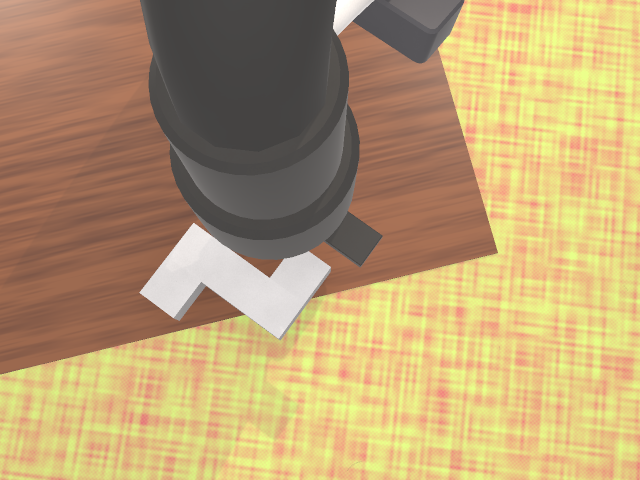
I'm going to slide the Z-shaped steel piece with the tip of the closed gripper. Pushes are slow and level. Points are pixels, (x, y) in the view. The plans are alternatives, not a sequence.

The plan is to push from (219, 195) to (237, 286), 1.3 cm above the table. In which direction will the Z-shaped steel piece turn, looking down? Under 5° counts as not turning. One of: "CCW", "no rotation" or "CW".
CCW

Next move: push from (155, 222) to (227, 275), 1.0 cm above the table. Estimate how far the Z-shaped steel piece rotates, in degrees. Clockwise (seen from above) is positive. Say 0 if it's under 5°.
0

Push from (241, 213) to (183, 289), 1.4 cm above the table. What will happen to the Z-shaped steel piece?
It slides, and turns counterclockwise by about 40° (seen from above).
